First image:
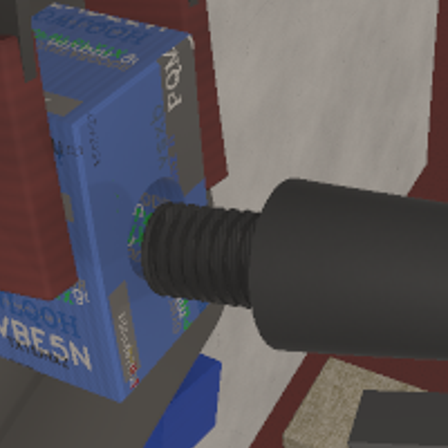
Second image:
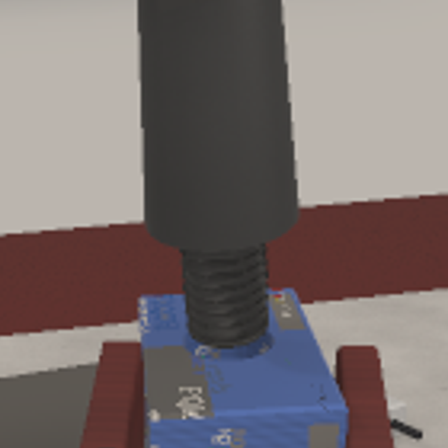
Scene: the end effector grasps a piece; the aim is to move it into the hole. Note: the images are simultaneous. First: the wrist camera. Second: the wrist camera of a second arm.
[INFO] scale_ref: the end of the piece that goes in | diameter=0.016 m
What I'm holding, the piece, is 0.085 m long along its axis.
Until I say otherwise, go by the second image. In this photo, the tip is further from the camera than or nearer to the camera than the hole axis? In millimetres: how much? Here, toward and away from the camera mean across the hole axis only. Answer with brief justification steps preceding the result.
The second image: tip at (228, 327), hole at (228, 340)
The first image: tip at (164, 248), hole at (157, 228)
Let g be the gap along the axis, d the offset away from the second image's camera, and s the offset to the right in the second image
s ≈ 0.0 mm
In the second image it looks 2.4 mm out along the axis: 0.91 g + 0.42 d = 2.4
In the first image it looks 2.8 mm across the axis (down is positive): 0.83 d + 0.56 s = 2.8
Solving: g = 1.1 mm, d = 3.4 mm
Answer: Further, 3.4 mm

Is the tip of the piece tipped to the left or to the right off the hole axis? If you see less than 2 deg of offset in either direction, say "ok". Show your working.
Tip at (228, 327)
50 mm back along its center line: (212, 61)
If it were straight, that would be at (228, 50)
The difference has a component of 15.5 px to the left
At about 6.16 px/mm, that's 15.5 / 6.16 = 2.5 mm
Its rear end leans asin(2.5 / 50) = 3° that way, so its tip points to the right
Answer: Right

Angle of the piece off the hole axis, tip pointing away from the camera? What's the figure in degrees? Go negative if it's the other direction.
7
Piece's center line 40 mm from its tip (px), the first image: (389, 275)
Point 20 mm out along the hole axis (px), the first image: (263, 259)
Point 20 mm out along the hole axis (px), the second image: (228, 238)
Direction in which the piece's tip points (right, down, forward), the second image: [0.10, 0.79, 0.60]
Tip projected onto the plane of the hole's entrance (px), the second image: (228, 333)
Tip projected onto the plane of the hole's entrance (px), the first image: (158, 246)

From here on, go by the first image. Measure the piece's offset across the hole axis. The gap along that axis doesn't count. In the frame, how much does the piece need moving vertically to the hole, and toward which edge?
2.8 mm, toward the top edge
